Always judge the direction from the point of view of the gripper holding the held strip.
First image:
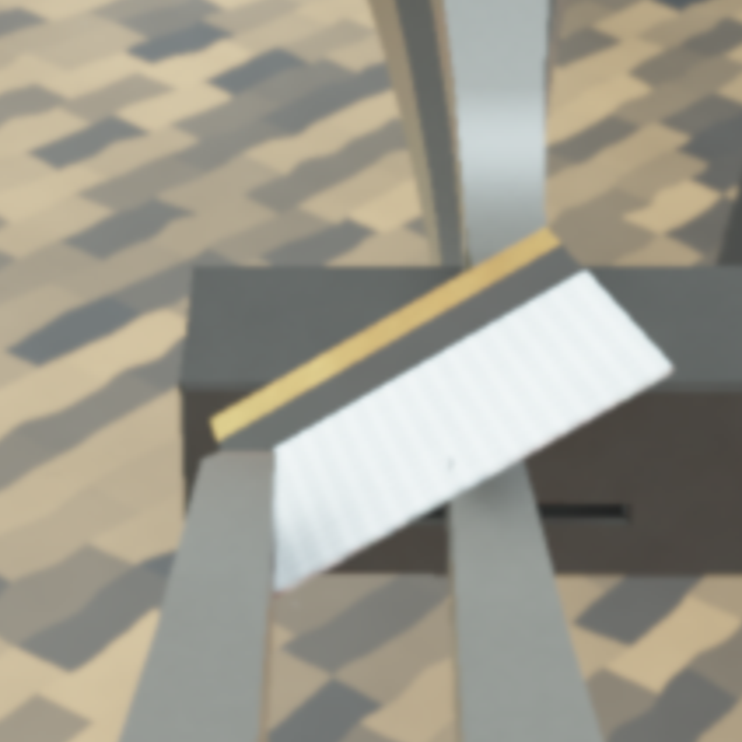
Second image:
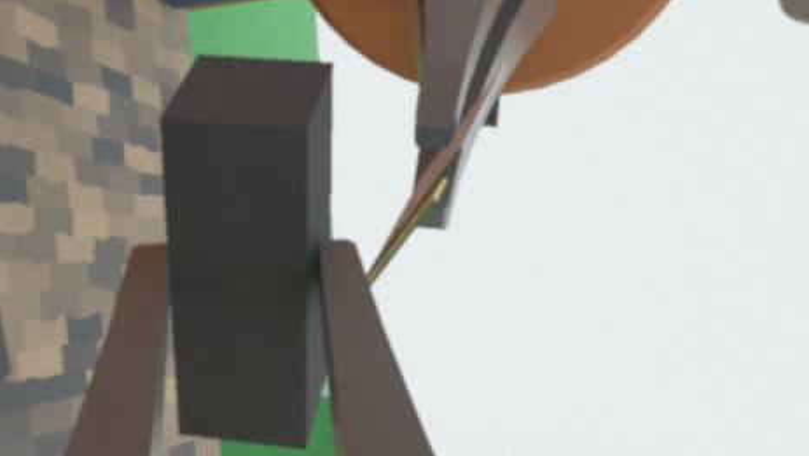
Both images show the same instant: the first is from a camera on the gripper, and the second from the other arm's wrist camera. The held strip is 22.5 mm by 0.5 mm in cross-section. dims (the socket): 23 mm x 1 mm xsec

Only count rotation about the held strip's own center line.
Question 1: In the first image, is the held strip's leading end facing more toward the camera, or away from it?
away
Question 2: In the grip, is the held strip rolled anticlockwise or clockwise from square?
anticlockwise
